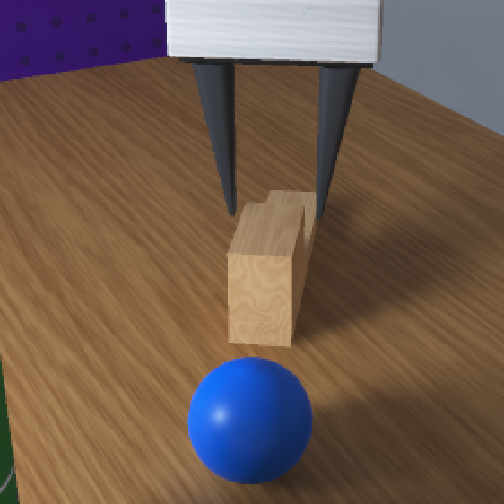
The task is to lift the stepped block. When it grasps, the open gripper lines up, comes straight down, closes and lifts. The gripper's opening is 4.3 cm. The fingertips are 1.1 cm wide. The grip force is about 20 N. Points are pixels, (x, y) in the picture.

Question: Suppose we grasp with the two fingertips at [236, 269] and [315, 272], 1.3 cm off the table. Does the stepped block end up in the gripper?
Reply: Yes.
